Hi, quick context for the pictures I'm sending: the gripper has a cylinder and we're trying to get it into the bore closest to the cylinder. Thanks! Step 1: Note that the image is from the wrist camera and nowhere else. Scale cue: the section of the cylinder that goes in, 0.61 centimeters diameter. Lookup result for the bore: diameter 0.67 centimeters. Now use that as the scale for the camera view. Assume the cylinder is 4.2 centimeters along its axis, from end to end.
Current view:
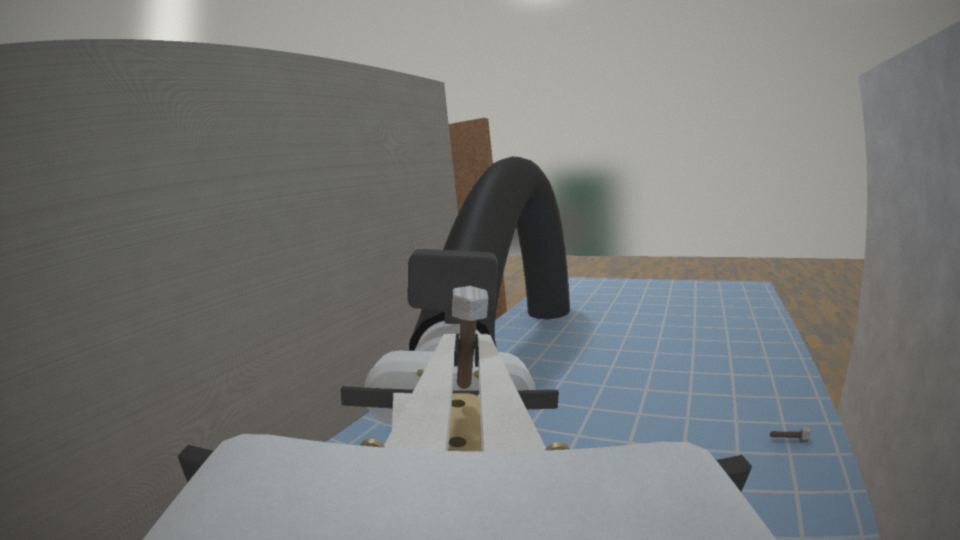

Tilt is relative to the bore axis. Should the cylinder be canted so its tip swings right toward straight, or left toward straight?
Right

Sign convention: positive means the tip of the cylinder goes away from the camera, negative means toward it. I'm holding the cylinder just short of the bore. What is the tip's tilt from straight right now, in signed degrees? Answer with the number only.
5

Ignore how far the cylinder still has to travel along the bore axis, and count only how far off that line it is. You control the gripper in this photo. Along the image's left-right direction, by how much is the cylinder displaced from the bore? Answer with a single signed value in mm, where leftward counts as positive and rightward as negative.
-2 mm

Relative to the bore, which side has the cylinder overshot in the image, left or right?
Right

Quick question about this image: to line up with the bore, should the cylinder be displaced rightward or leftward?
It should be displaced leftward.
